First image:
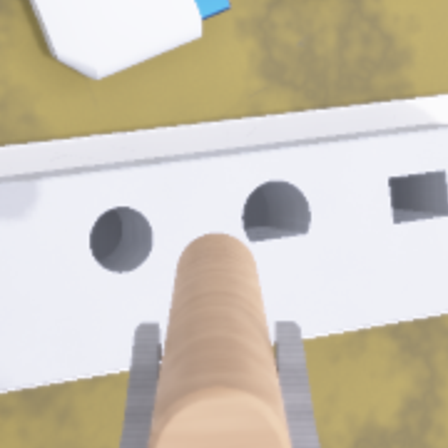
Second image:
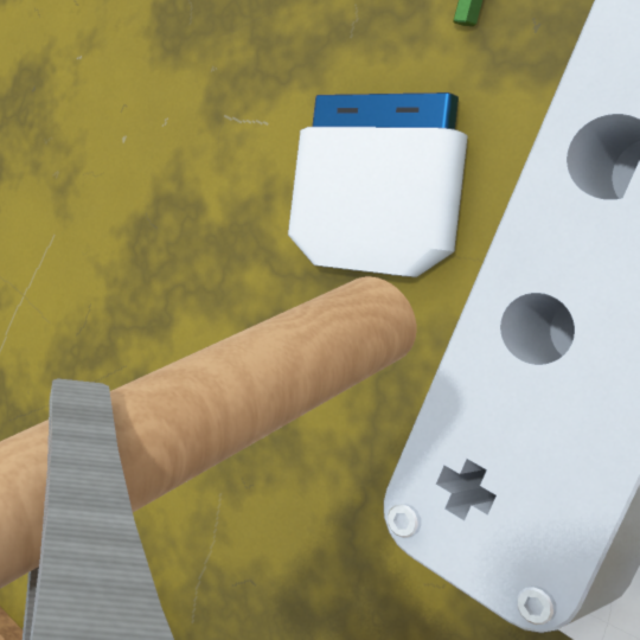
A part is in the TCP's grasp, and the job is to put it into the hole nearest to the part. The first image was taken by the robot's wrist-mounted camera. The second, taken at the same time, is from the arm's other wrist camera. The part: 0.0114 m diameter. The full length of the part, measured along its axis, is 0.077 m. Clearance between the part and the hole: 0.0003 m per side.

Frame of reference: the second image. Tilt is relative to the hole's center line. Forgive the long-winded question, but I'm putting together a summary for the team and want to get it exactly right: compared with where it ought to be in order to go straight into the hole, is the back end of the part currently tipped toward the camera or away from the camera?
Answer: Away
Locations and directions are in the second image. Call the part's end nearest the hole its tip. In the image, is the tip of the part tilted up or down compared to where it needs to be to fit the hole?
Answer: up
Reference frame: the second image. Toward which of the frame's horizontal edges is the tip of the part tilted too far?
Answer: Toward the top edge
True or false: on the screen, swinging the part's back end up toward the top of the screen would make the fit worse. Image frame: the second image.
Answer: False
